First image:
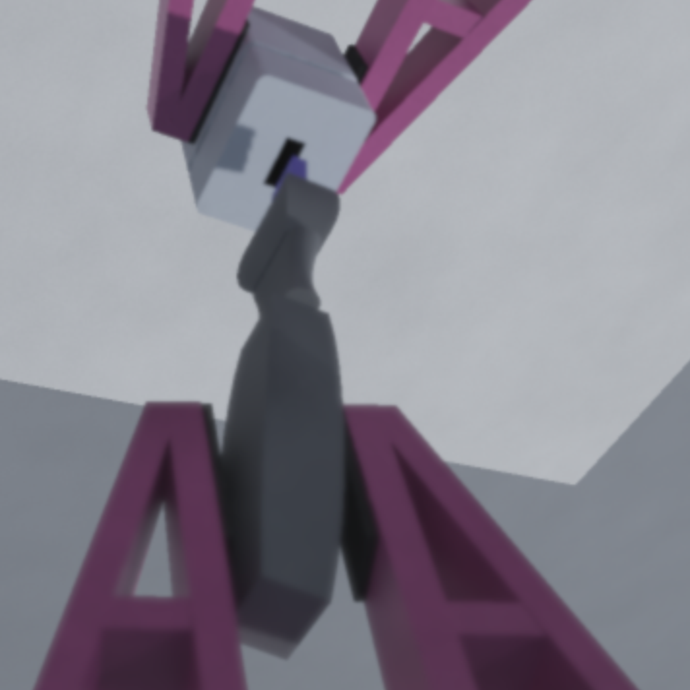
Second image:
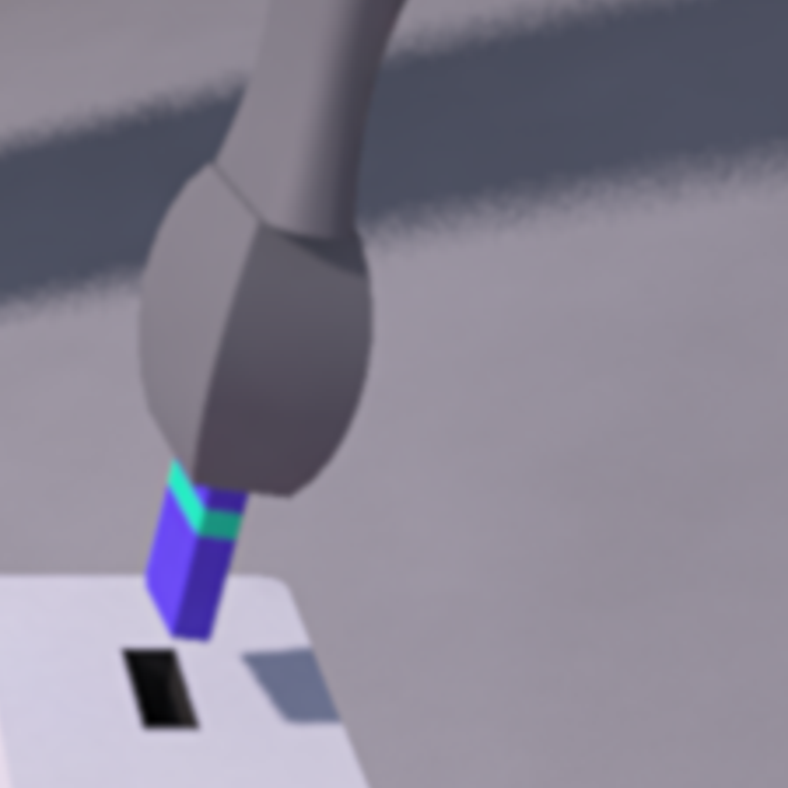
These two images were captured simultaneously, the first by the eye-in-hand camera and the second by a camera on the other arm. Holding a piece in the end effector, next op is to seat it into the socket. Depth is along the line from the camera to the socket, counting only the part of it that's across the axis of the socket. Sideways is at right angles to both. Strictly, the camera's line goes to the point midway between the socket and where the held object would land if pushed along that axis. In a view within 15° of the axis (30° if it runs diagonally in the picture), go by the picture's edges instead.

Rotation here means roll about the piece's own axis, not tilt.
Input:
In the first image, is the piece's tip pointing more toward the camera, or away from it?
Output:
Away
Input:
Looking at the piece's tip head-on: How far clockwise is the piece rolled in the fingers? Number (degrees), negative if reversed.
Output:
-18
